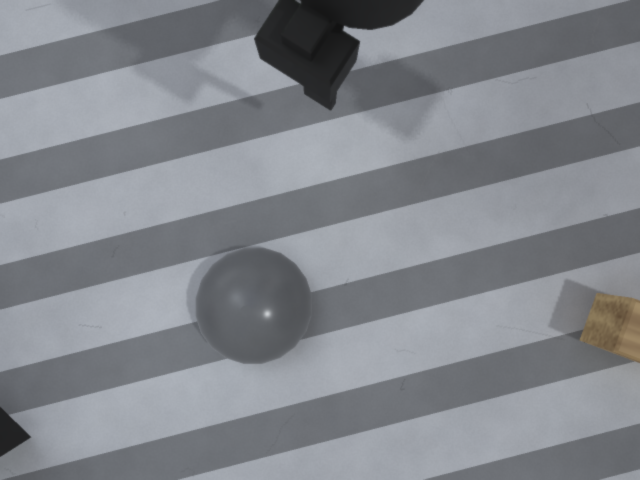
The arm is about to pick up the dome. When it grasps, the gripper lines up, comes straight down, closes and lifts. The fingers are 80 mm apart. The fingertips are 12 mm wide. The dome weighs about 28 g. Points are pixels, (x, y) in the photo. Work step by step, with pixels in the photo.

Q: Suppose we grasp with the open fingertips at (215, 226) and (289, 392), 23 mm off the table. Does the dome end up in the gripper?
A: Way in: clear.
The fingers overlap it by 5 mm from their tips.
They meet a corner or a slope.
That's too steep for friction to hold.
Answer: No
